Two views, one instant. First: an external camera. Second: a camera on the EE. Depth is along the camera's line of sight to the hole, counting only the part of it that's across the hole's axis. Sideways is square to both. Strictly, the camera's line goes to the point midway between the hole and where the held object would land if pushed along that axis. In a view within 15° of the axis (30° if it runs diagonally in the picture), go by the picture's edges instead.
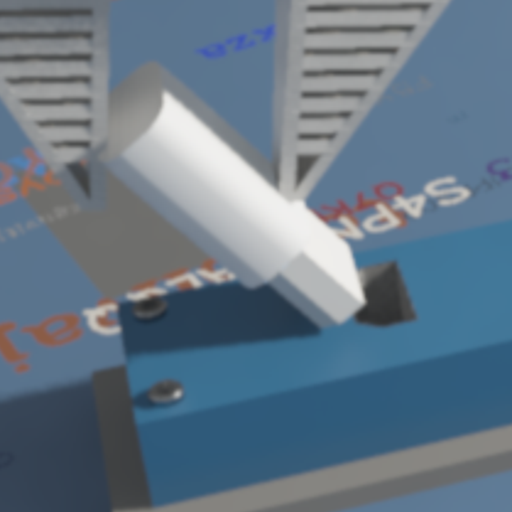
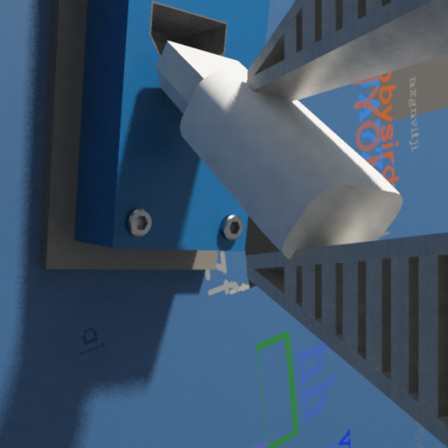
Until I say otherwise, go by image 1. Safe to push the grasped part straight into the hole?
No. Swing the grasped part's tail end 34° right and 3° farther from the camera, pivoting on its tip. Move the grasped part 6.9 mm right and 0.6 mm farther from the camera. Then push it straight in.
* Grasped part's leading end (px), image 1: (336, 291)
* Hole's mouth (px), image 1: (378, 295)
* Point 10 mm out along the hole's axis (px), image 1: (371, 247)
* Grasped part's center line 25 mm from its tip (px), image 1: (238, 206)
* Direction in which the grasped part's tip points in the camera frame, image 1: [0.58, 0.63, 0.52]
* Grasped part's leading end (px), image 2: (193, 71)
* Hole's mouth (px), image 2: (189, 38)
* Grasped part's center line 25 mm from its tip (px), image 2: (256, 136)
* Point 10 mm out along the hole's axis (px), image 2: (220, 29)
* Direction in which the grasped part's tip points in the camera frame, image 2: [-0.40, -0.70, 0.60]
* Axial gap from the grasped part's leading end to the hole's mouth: 2.6 mm
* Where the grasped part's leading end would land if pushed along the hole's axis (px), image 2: (185, 73)
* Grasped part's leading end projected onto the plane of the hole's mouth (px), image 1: (338, 304)
